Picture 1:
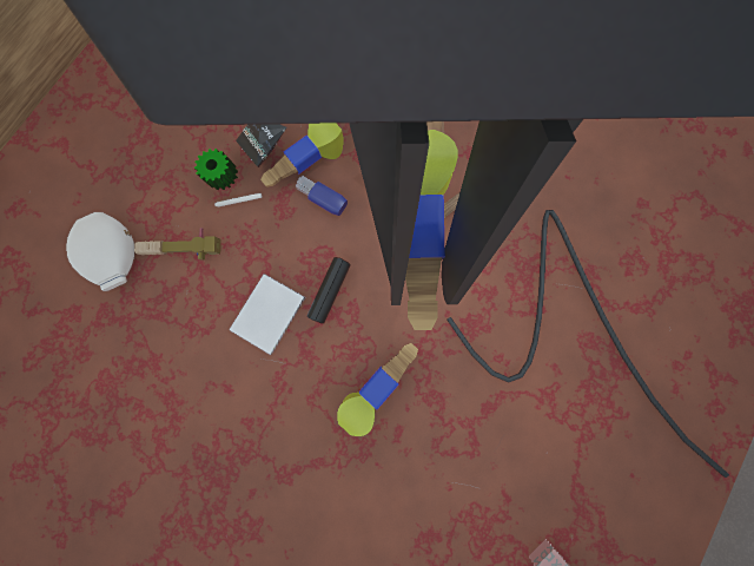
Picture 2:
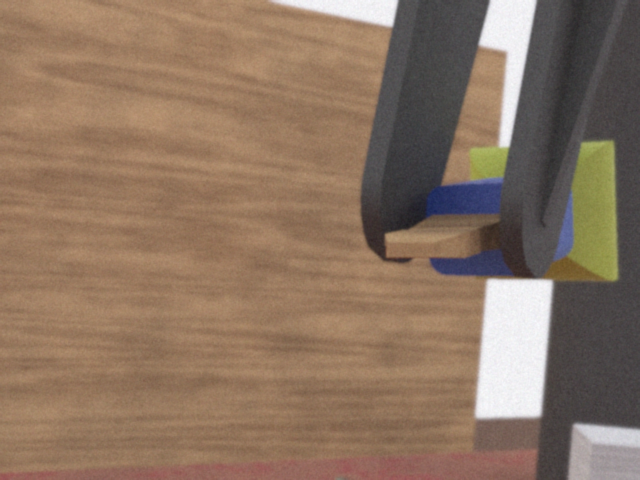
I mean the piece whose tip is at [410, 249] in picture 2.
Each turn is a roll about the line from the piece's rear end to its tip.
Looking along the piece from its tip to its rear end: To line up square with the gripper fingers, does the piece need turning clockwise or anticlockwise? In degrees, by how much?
Clockwise, 6°

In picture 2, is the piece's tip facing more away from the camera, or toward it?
Toward

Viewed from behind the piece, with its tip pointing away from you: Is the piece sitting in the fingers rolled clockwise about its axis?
Yes
